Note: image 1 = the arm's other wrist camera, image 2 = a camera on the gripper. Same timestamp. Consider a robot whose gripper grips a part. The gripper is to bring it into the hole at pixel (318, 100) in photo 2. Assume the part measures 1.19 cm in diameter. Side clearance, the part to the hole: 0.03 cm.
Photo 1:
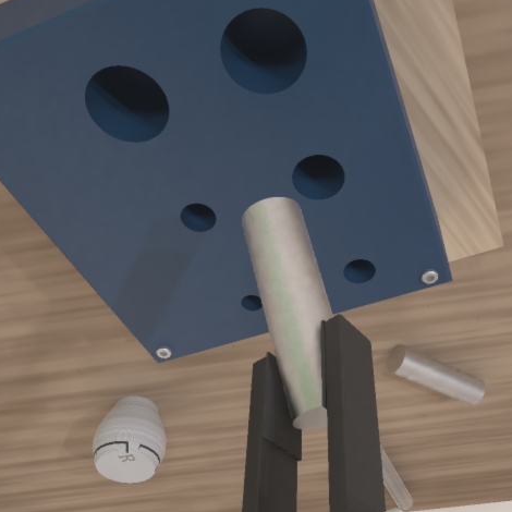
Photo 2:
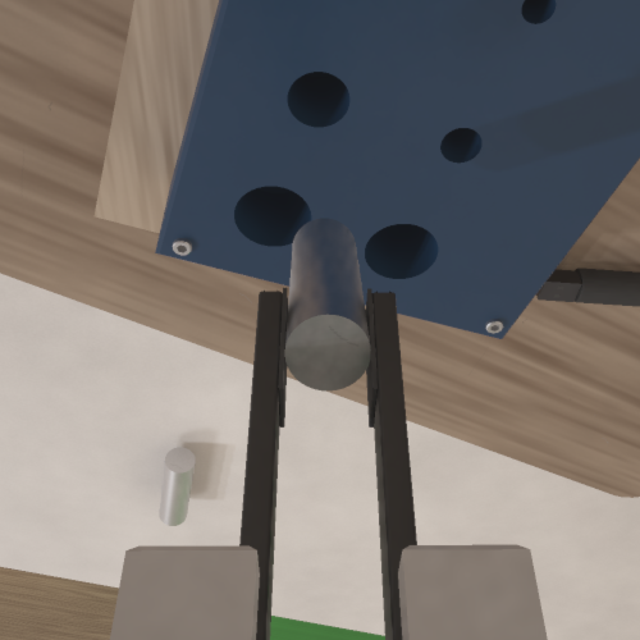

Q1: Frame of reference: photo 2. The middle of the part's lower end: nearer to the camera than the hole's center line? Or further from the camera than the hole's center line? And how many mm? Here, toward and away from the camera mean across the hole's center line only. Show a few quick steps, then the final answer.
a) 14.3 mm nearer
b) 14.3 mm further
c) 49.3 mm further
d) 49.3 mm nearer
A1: Photo 2: leading end at [324, 248], hole at [318, 100]
Photo 1: leading end at [271, 216], hole at [318, 177]
Let g be the gap along the axis, d the offset away from photo 2's camera, and s the offset to the right in photo 2
s ≈ 1.1 mm
In photo 2 it looks 26.7 mm out along the axis: 0.51 g + 0.86 d - 0.01 s = 26.7
In photo 1 it looks 6.9 mm out along the axis: 0.56 g - 0.66 d + 0.5 s = 6.9
Solving: g = 28.2 mm, d = 14.3 mm
So: b
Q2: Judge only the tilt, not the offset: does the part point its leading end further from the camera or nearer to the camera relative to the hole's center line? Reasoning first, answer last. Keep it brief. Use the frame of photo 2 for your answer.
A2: Leading end at [324, 248]
30 mm back along its center line: [326, 316]
If it were straight, that would be at [324, 373]
The difference has a component of 46.6 px nearer to the camera
At about 4.28 px/mm, that's 46.6 / 4.28 = 10.9 mm
Its back end leans asin(10.9 / 30) = 21° that way, so its leading end points further from the camera
So: further
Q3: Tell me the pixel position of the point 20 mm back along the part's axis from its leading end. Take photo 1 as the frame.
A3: [295, 304]
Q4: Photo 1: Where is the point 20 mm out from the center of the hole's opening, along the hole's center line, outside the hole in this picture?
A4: [321, 231]
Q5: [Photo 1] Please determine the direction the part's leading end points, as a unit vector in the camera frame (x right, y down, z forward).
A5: [-0.26, -0.88, 0.40]
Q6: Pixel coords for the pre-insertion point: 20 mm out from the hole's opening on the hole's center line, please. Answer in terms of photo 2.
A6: [318, 158]
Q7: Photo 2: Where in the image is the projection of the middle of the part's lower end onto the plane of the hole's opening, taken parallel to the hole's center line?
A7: [324, 160]
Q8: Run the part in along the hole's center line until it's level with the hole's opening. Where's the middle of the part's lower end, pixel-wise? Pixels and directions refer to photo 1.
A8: [273, 139]
